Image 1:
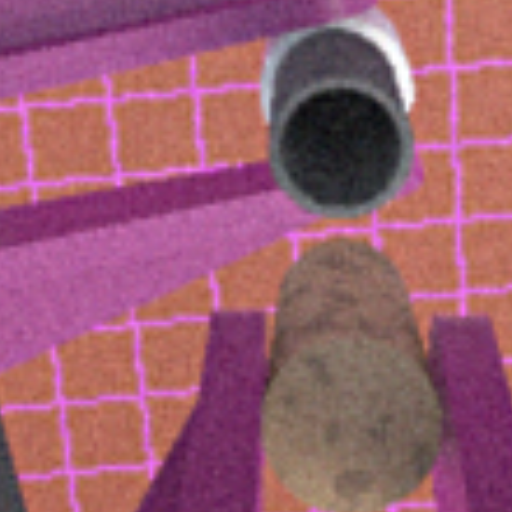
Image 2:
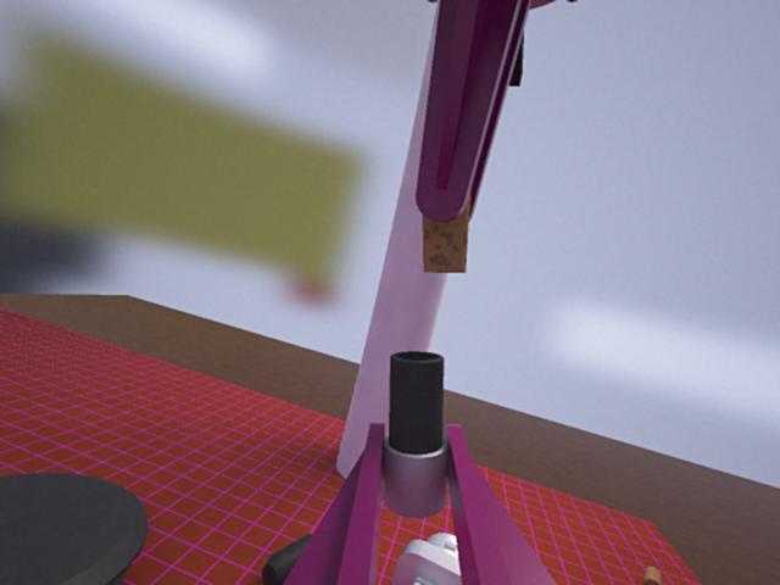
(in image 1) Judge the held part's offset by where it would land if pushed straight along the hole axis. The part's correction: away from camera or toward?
Toward the camera.
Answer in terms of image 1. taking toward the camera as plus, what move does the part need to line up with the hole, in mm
+7.7 mm
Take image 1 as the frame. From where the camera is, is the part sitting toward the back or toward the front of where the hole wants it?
back
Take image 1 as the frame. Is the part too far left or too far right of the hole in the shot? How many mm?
Left, 1.0 mm
